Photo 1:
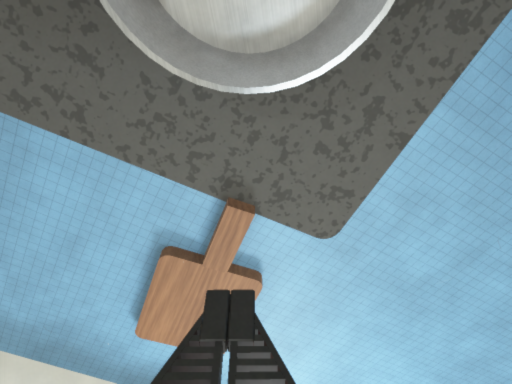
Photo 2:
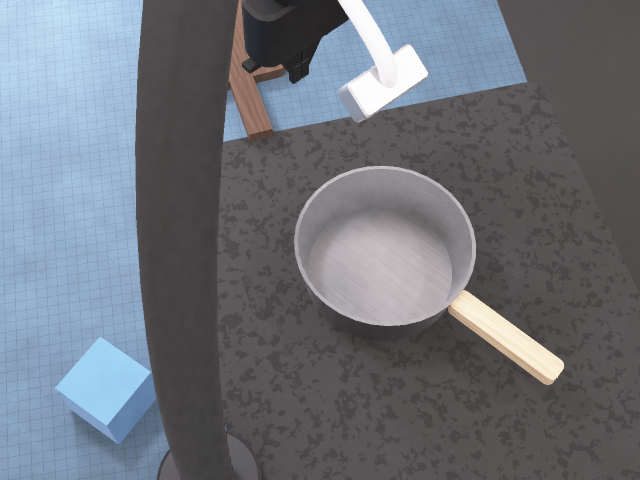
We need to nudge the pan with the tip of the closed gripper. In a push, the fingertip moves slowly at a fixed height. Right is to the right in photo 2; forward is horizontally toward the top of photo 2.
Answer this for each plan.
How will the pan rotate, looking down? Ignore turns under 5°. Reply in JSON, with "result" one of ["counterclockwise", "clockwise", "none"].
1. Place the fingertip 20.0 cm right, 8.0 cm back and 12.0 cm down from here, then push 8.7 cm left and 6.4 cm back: {"result": "clockwise"}
